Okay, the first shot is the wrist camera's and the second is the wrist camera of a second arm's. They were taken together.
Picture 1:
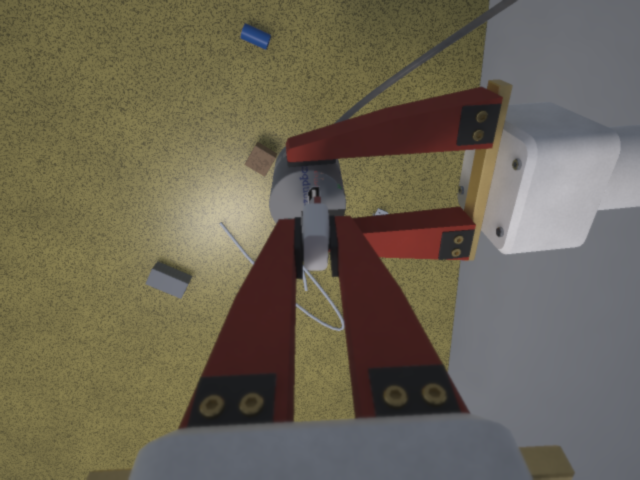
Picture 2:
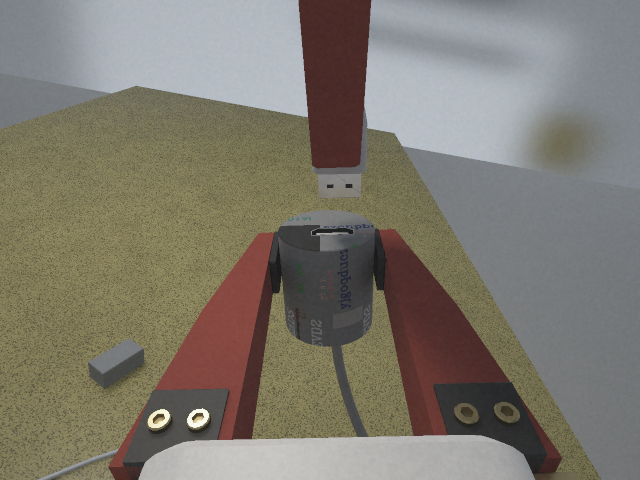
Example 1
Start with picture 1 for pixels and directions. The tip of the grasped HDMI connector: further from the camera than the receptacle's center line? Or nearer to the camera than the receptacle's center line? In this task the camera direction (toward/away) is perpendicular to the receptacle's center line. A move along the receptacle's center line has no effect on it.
Nearer

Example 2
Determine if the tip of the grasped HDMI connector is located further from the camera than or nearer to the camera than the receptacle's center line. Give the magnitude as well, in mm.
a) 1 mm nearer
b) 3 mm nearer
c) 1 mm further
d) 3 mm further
b

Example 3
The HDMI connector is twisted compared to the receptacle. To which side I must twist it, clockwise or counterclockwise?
Counterclockwise

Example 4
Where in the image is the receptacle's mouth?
(314,201)

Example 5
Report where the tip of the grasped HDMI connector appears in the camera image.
(314,211)

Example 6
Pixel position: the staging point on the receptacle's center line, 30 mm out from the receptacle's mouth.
(315,238)

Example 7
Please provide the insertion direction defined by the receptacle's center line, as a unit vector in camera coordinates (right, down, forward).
[-0.03, -0.55, 0.83]

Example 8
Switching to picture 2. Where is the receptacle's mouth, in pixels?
(332,231)

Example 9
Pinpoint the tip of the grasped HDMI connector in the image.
(339,196)

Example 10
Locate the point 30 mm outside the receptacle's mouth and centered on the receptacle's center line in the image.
(330,147)

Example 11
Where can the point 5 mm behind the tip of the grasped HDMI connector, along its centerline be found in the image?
(339,181)

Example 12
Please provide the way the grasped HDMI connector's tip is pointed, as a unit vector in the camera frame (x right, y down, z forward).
[0.03, 0.90, 0.44]

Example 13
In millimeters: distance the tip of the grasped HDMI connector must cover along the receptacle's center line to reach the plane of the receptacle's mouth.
13 mm

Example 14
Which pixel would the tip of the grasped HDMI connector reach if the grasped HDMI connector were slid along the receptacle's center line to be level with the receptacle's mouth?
(340,231)

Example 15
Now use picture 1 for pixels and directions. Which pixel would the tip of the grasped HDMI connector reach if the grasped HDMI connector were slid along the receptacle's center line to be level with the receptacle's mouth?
(314,196)
